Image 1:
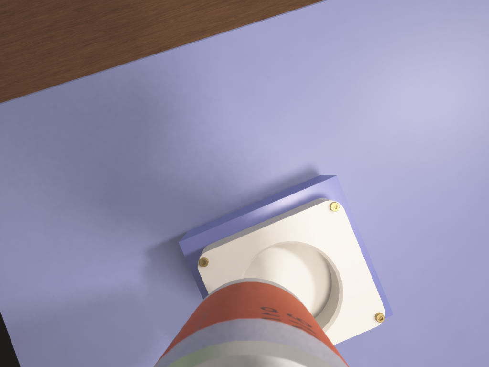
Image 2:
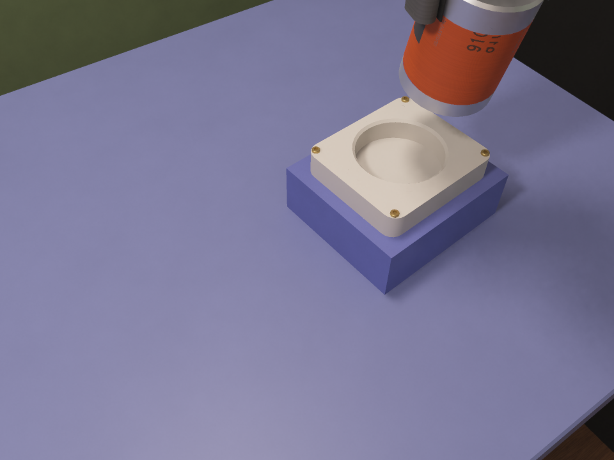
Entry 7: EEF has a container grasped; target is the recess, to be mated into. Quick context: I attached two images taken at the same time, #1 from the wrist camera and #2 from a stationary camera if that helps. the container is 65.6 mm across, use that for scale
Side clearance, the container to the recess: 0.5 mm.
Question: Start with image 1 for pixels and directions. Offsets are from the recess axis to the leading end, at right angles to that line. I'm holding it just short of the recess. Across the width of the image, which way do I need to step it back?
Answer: To the right.
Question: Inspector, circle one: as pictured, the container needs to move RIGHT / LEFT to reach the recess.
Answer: Right
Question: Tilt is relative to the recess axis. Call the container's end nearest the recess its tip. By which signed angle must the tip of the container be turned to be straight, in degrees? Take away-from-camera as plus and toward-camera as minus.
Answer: -12°
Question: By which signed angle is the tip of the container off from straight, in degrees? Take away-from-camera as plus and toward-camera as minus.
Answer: +12°
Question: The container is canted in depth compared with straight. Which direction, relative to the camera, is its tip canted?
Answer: Away from the camera
